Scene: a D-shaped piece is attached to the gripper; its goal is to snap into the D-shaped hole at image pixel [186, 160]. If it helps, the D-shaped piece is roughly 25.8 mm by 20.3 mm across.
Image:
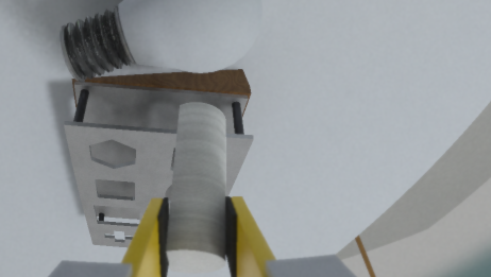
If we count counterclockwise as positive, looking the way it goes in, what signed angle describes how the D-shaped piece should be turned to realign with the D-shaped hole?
-8.7°

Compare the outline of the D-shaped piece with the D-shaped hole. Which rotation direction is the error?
Counterclockwise

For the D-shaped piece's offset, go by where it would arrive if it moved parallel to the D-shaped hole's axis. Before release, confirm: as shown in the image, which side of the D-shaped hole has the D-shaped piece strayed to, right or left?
Right

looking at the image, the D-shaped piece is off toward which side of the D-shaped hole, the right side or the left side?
the right side

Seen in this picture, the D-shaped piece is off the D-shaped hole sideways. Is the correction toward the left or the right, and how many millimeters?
Toward the left, 5.4 mm

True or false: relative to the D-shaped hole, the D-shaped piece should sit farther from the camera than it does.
True

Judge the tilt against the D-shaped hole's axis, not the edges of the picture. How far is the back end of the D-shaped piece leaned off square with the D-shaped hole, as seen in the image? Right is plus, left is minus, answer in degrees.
-3.7°

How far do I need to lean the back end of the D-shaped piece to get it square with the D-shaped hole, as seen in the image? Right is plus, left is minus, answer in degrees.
3.7°
